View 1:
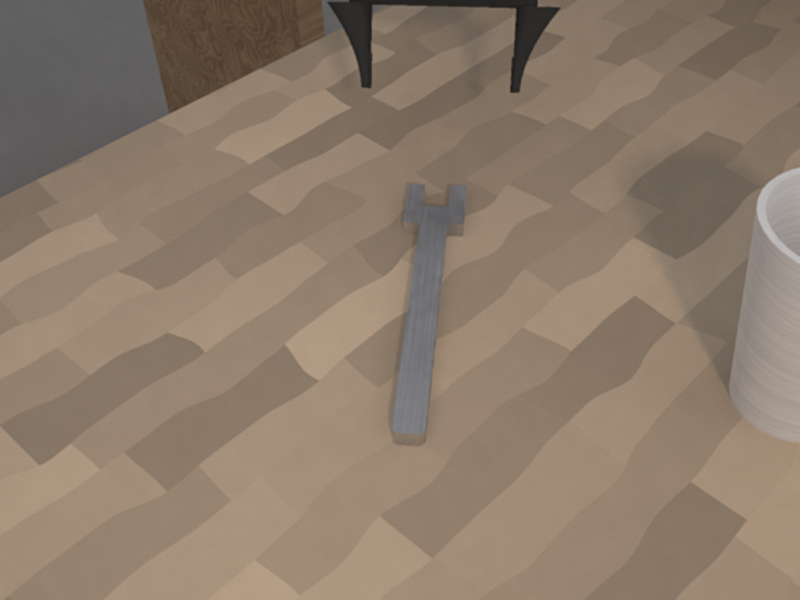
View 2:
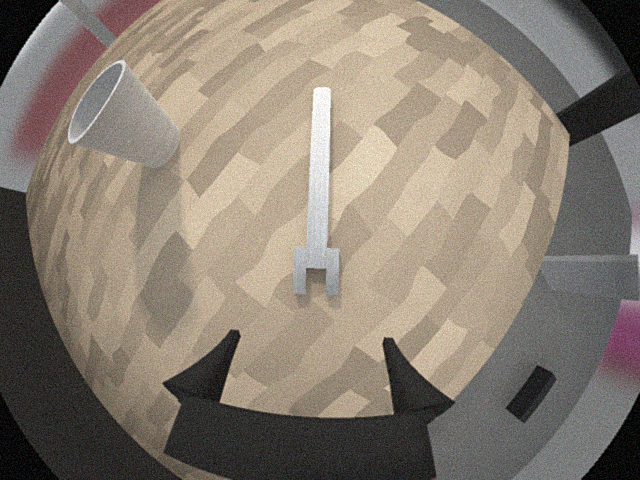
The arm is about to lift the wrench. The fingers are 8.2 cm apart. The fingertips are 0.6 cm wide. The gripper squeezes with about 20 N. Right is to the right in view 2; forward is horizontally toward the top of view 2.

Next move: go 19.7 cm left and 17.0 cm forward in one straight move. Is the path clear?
No.
